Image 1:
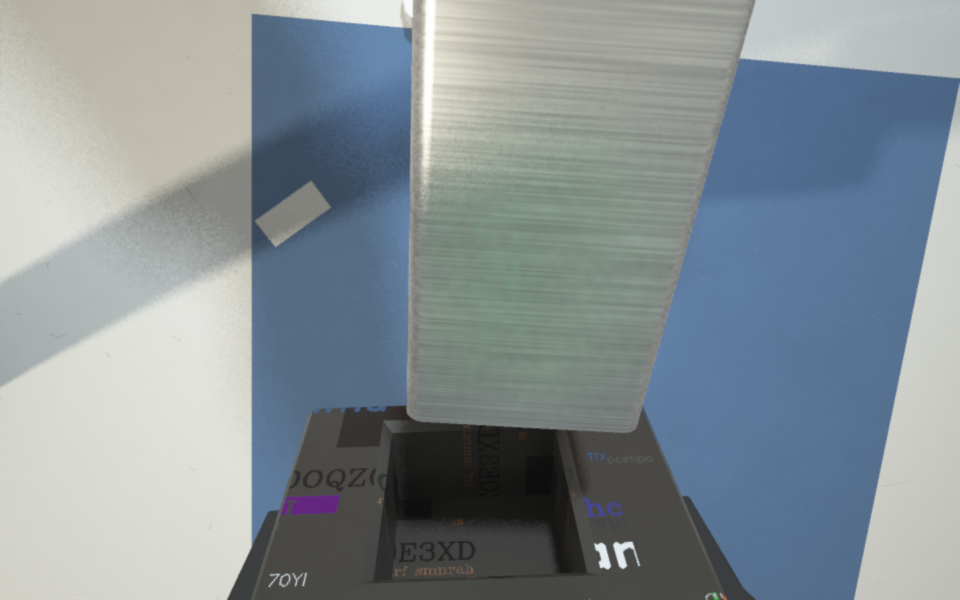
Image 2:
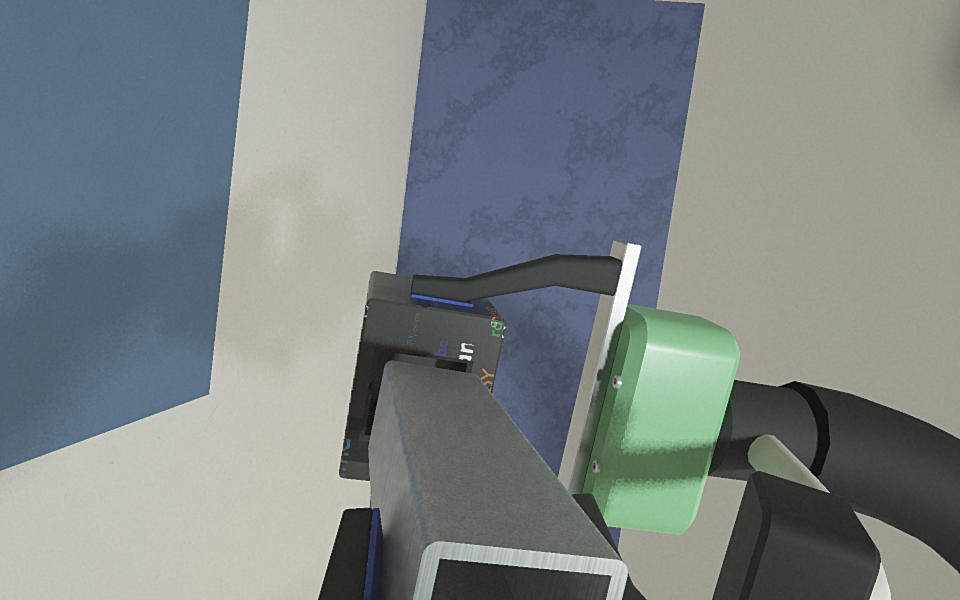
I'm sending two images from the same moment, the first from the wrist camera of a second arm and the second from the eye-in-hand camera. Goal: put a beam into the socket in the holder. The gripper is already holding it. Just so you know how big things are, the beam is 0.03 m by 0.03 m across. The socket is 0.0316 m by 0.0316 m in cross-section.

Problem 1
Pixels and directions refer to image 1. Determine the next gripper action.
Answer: Tilt the beam's tail end 5 deg left, pivoting on its tip. Shift the beam 6.3 mm left. Then push it straight in.
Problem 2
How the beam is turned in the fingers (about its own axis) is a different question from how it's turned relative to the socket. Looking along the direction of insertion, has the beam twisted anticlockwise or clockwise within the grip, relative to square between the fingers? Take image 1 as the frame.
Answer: clockwise
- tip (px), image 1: (516, 356)
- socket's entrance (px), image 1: (476, 486)
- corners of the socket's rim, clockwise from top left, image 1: (391, 426), (555, 420), (588, 565), (372, 573)
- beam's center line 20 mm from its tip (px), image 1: (532, 233)
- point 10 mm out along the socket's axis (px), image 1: (475, 441)
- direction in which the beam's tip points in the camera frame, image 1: [-0.06, 0.86, 0.51]
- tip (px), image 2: (424, 414)
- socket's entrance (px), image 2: (416, 401)
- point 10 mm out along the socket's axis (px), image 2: (417, 412)
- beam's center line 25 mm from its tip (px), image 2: (435, 444)
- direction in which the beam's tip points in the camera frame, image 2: [-0.18, -0.12, 0.98]
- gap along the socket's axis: 26.6 mm
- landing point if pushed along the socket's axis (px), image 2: (419, 384)
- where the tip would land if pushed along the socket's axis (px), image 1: (513, 485)
